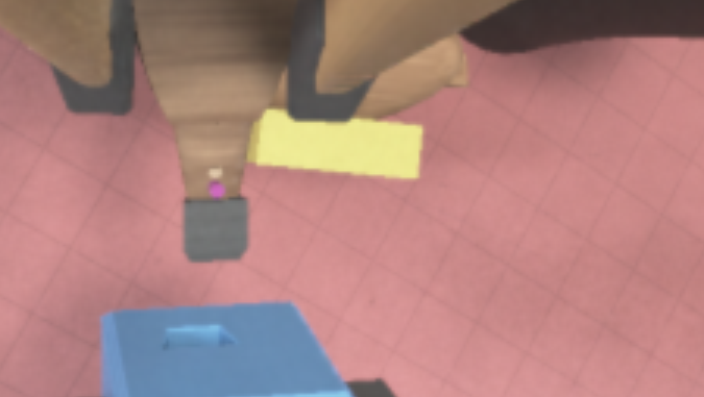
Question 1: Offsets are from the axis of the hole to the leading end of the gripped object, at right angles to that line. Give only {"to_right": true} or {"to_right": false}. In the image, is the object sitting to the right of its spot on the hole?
{"to_right": true}
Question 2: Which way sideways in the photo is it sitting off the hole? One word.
right
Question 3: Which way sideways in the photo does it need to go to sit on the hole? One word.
left
